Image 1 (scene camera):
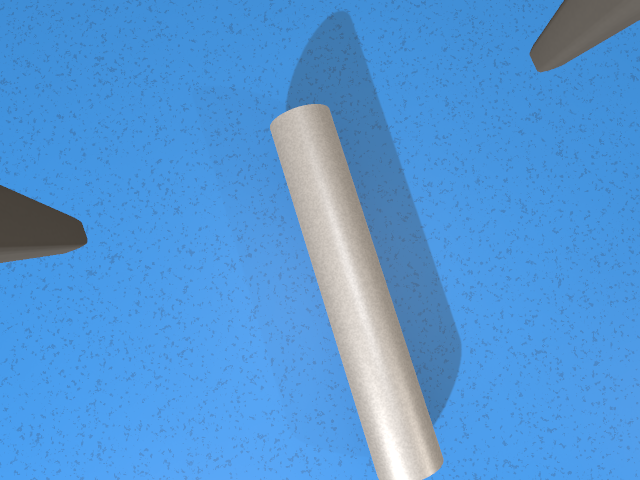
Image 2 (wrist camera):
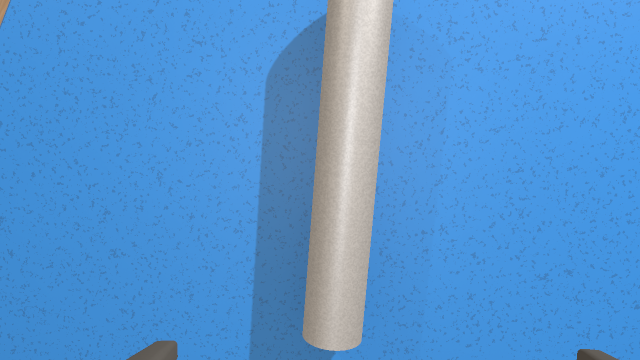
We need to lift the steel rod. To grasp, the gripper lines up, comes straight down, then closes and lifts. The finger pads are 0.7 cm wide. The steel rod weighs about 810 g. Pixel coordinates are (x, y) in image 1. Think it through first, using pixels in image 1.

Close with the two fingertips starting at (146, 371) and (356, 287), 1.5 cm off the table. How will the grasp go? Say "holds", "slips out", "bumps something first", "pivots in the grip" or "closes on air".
Way in: a finger hits the steel rod at (357, 283).
Answer: bumps something first
